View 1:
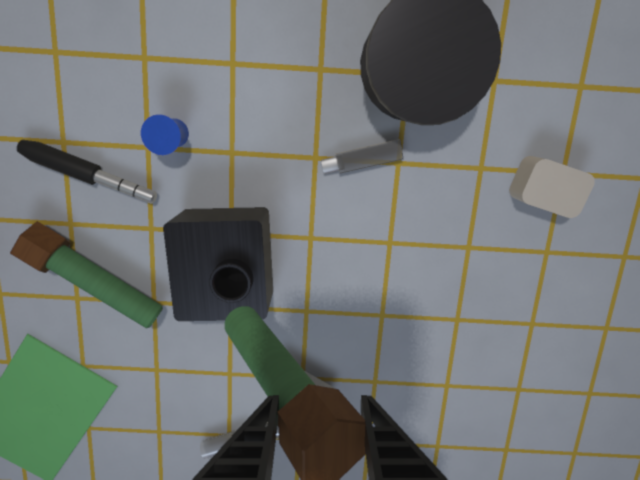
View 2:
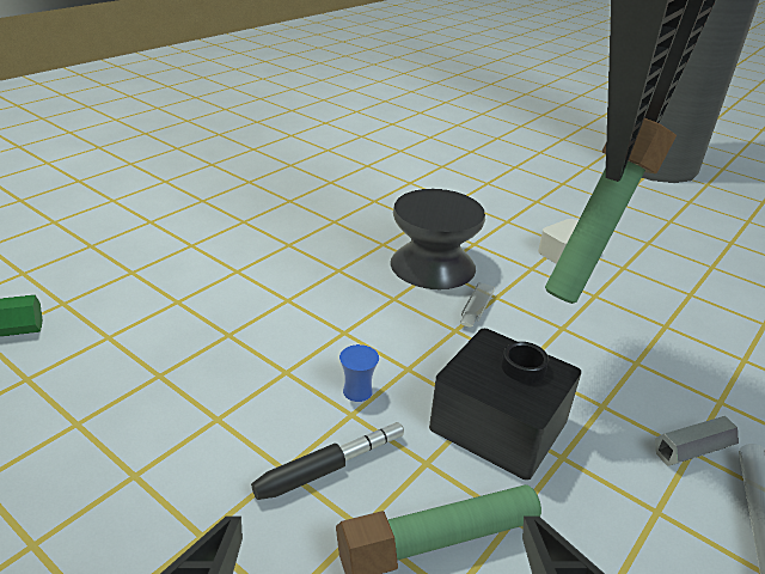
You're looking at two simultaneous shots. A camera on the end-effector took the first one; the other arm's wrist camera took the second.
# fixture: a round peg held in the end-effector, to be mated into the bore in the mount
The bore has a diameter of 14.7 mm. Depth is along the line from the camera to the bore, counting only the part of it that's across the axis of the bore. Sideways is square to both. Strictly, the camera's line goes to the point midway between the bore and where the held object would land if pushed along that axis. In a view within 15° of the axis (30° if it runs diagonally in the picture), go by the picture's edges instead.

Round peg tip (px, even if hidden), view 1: (240, 320)
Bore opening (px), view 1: (230, 283)
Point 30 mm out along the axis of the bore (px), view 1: (215, 312)
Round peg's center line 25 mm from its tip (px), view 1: (264, 354)
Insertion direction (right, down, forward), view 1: [0.00, -0.27, 0.96]
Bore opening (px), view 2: (526, 355)
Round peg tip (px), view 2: (559, 297)
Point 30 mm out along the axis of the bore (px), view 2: (540, 296)
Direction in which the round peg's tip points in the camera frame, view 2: [-0.40, 0.89, 0.20]
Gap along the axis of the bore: 27.1 mm
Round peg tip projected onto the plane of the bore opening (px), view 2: (546, 349)
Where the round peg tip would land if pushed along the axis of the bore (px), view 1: (250, 294)
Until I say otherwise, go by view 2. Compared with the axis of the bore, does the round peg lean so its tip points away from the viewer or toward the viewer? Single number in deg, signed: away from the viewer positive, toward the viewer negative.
-27
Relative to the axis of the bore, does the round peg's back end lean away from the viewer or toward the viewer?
Away
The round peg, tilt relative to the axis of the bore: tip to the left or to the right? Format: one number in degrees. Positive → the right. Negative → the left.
-13
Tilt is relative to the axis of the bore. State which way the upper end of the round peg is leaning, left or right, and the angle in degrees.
Right, 13 degrees
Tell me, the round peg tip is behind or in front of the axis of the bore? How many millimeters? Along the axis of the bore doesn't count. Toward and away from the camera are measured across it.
7.1 mm behind
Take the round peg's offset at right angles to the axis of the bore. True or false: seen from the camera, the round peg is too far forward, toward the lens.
False
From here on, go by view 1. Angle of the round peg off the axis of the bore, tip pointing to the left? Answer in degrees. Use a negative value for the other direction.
28
